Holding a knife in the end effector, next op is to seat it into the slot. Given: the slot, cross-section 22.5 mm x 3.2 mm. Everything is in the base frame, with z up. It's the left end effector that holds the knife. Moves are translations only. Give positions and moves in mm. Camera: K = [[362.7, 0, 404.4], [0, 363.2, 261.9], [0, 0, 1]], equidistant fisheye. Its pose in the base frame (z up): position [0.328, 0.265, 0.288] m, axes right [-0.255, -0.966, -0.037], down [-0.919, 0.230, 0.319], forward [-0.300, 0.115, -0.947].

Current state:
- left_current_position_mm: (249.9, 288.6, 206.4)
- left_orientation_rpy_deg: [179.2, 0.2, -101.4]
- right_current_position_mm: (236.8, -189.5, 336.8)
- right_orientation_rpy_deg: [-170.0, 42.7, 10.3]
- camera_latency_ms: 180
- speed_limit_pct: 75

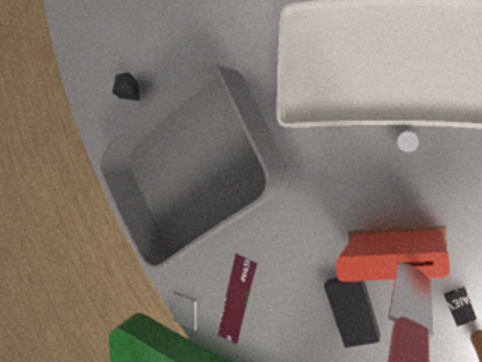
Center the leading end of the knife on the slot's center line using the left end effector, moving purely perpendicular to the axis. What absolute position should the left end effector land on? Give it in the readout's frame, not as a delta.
(250.4, 287.6, 206.4)
